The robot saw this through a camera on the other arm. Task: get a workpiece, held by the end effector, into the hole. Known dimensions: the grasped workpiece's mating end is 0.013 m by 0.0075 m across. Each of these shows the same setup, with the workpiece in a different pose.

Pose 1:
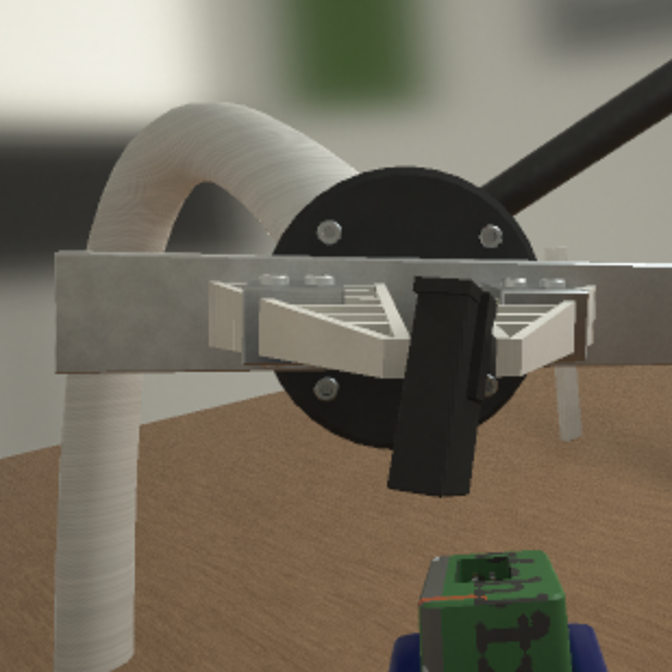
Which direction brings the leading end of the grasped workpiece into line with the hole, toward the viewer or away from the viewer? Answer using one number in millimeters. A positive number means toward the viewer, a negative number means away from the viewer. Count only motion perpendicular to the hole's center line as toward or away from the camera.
-8.1
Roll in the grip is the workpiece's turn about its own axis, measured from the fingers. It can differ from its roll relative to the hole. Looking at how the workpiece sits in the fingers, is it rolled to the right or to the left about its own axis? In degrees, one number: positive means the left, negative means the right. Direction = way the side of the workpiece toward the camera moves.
28
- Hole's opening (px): [482, 568]
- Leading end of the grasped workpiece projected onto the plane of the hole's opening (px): [434, 588]

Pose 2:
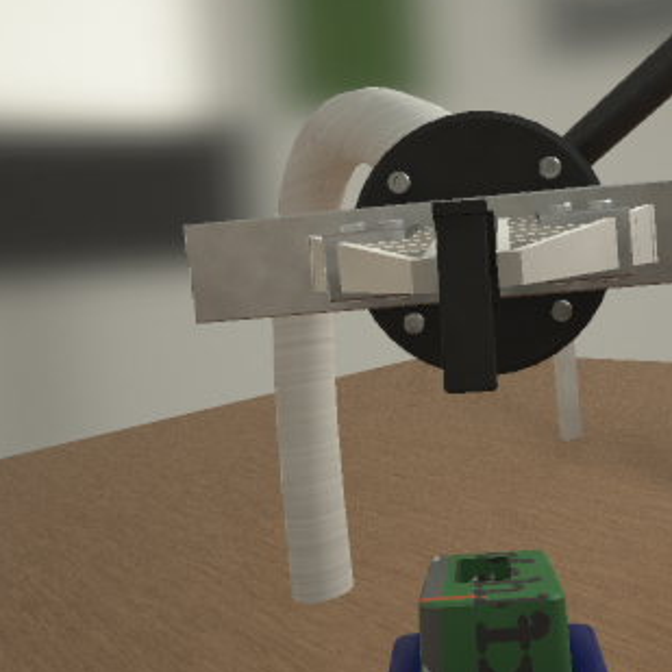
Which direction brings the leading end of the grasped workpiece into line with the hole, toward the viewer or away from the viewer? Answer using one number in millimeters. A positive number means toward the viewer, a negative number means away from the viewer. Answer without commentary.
0.0
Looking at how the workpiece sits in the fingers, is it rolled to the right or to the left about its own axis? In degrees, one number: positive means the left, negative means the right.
-4
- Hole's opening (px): [482, 568]
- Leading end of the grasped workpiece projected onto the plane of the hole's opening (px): [482, 568]

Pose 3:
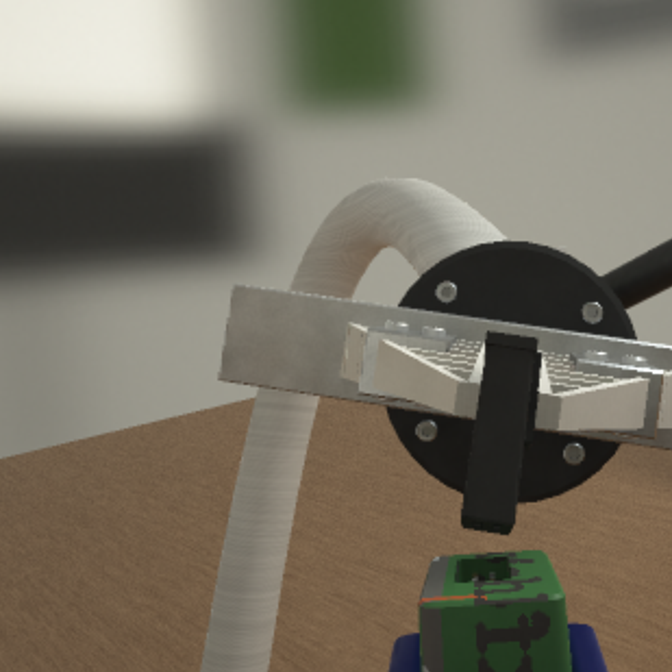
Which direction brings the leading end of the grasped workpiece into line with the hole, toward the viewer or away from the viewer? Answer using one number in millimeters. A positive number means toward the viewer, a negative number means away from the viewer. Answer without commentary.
1.7
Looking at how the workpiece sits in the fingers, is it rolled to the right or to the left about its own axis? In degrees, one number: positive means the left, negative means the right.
0
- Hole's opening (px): [482, 568]
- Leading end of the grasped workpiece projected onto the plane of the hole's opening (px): [488, 565]

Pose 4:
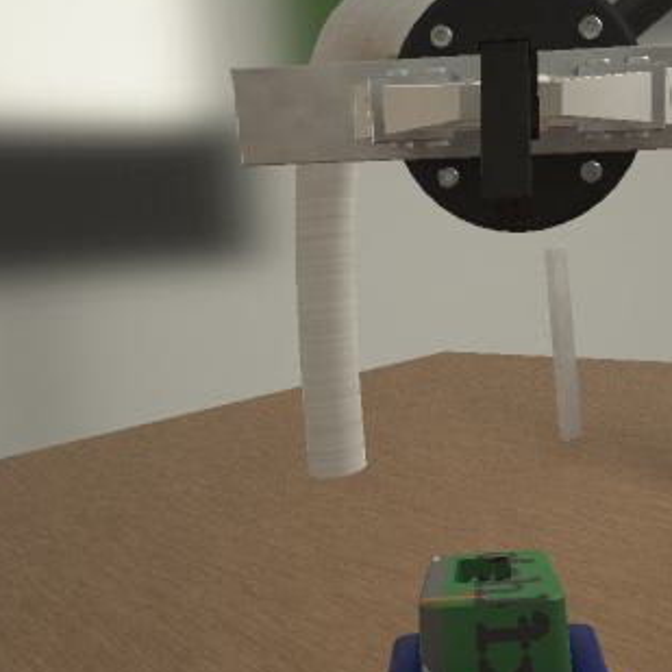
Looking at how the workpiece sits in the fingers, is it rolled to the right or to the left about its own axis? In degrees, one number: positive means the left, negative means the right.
0
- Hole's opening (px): [482, 568]
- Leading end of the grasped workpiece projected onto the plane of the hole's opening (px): [536, 565]

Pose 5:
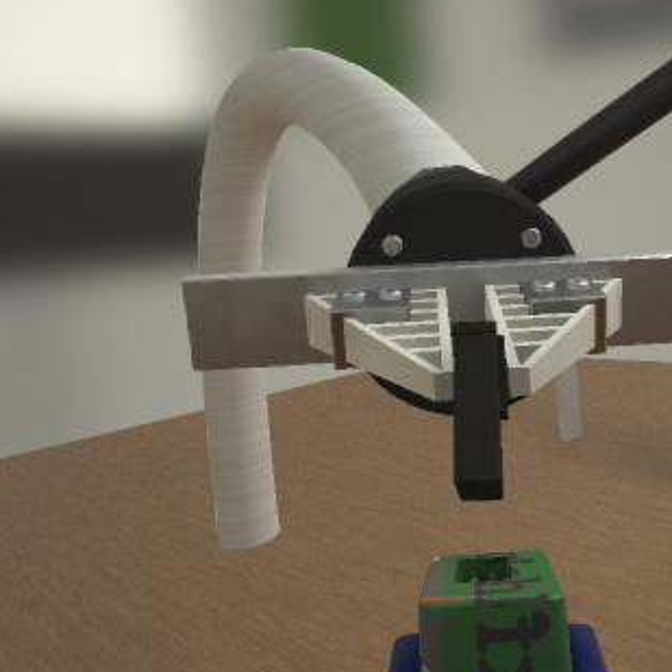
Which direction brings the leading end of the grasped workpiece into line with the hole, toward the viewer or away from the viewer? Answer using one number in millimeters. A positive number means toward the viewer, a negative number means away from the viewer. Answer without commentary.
12.6
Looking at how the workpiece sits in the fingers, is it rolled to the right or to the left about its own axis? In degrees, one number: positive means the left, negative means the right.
5
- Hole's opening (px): [482, 568]
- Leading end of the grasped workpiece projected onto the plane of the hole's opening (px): [483, 549]

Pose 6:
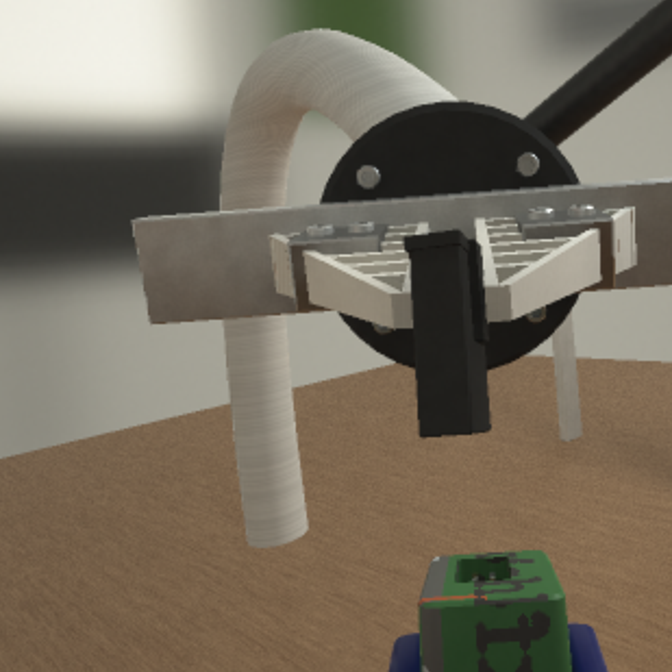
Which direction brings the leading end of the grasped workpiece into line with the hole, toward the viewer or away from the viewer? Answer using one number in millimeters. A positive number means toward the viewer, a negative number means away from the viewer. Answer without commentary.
-4.8
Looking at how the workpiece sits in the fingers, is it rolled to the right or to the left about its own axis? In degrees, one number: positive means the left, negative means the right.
12
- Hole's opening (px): [482, 568]
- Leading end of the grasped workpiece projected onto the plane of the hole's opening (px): [465, 578]

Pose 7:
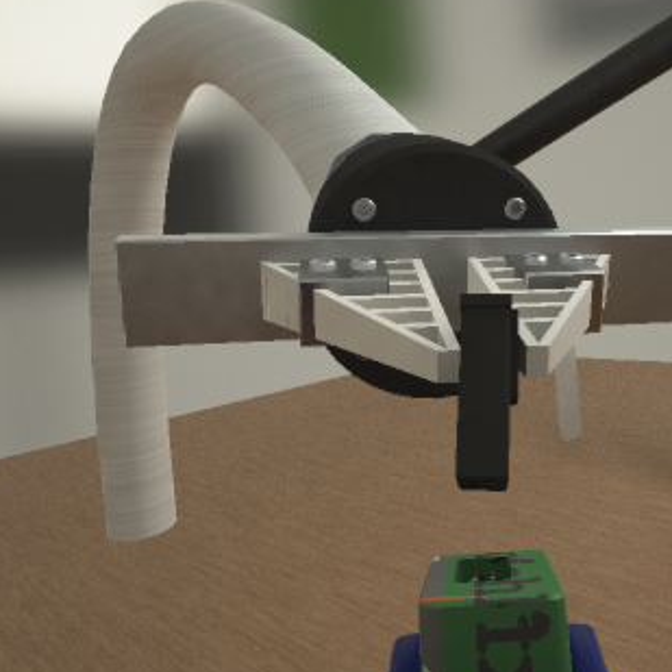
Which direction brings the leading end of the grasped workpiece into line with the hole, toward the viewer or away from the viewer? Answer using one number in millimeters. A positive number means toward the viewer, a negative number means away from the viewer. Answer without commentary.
1.3
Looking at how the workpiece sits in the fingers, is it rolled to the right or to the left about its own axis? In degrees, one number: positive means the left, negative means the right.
12
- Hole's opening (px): [482, 568]
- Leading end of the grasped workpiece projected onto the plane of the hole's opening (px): [487, 566]

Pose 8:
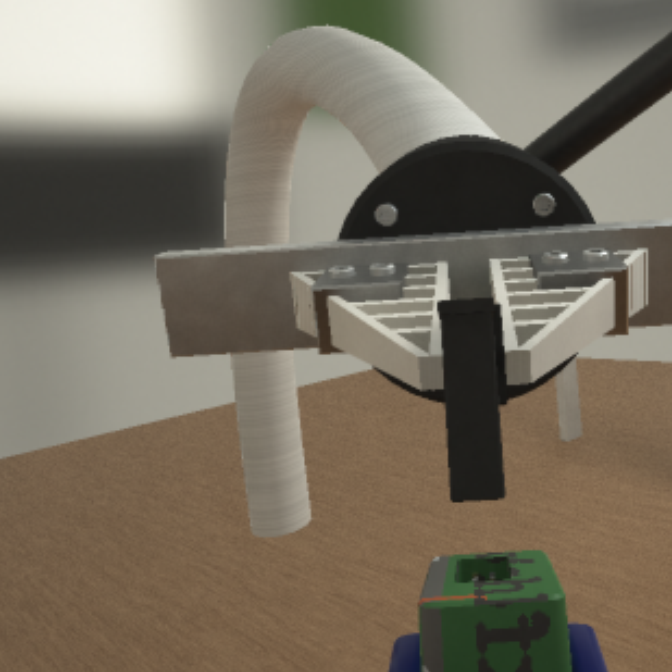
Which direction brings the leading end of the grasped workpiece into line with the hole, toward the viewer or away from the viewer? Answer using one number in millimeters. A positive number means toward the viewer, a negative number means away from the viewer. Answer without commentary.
0.0
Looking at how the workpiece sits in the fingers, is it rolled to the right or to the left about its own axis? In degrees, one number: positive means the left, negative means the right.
0
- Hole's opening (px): [482, 568]
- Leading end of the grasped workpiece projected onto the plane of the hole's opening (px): [482, 568]
